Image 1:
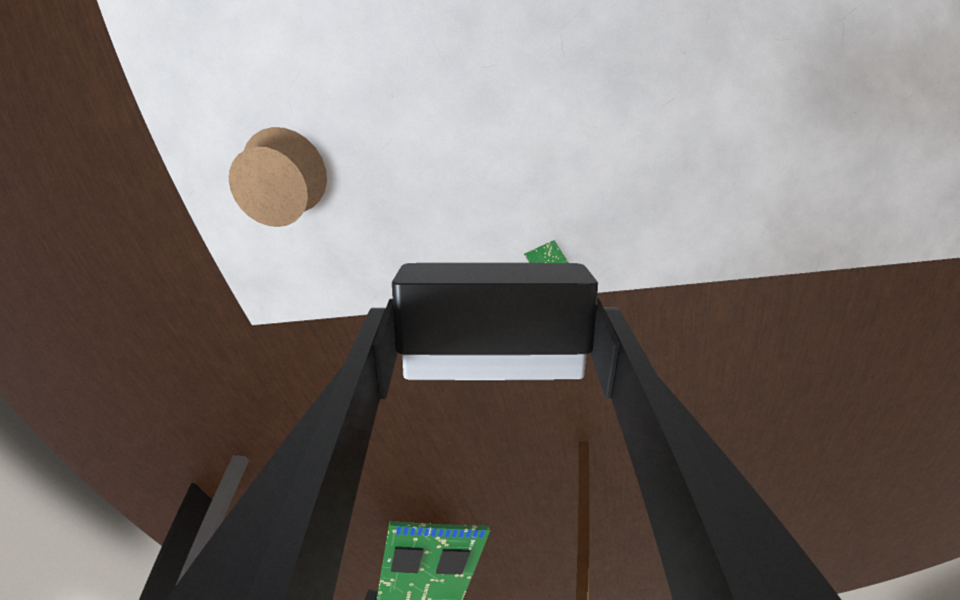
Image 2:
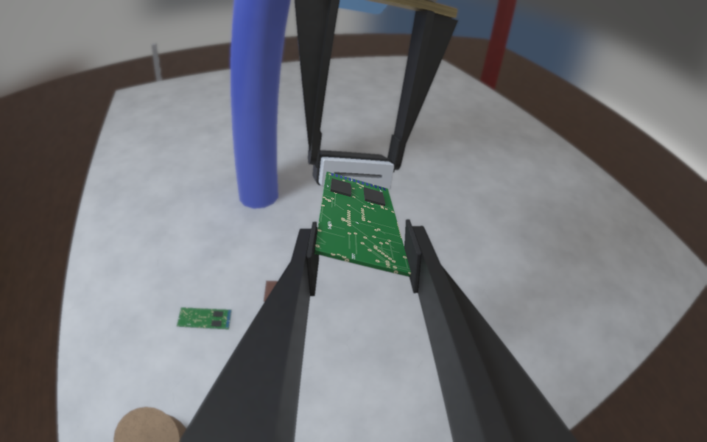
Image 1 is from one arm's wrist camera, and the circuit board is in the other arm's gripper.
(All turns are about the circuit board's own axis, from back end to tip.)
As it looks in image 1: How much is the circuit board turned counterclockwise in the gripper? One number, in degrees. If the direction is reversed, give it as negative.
17.9
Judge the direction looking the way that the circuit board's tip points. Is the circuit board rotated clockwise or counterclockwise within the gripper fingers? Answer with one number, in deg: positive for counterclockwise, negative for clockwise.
-17.9
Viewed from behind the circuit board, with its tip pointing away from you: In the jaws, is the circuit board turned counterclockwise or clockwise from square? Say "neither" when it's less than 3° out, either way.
clockwise
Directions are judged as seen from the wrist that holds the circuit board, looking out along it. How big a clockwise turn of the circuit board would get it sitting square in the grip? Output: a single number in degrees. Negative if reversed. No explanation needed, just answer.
-17.9
